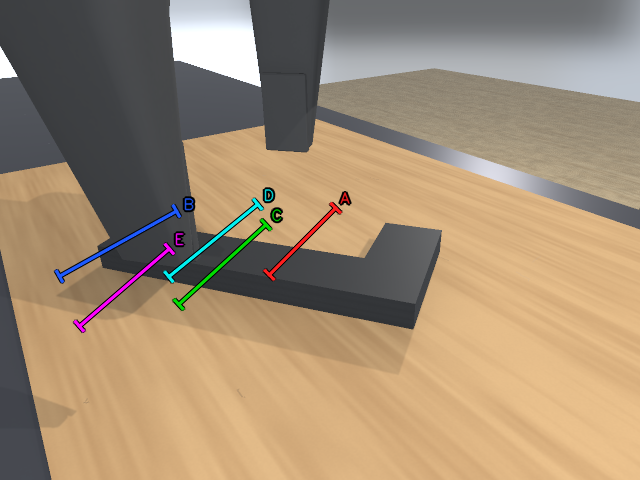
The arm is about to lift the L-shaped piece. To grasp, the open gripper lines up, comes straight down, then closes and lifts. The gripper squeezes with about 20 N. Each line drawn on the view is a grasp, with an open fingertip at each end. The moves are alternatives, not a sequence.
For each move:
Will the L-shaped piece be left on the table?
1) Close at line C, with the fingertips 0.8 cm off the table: No.
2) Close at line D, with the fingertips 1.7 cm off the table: Yes.
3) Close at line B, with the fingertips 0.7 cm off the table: No.
